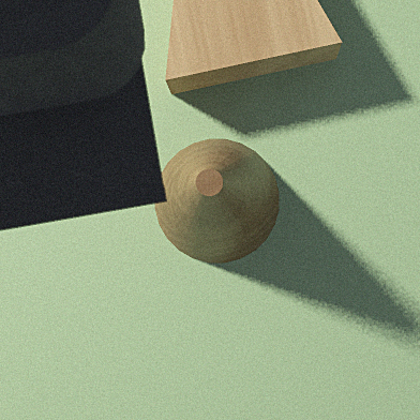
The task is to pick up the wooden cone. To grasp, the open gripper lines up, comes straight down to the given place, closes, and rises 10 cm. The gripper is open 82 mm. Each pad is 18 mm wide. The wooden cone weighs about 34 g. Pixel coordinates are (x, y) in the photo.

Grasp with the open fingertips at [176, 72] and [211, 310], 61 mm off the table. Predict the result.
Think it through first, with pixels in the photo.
Way in: clear.
The fingers overlap it by 12 mm from their tips.
Width at the pads: 15 mm
Once gripped, the pads press on it about 15° from head-on.
Weight: about 34 g
Center of mass: [215, 195], 2 mm horizontally from the middle of where it's gripped
The pads can hold that.
Answer: It's held firmly, and lifts cleanly.
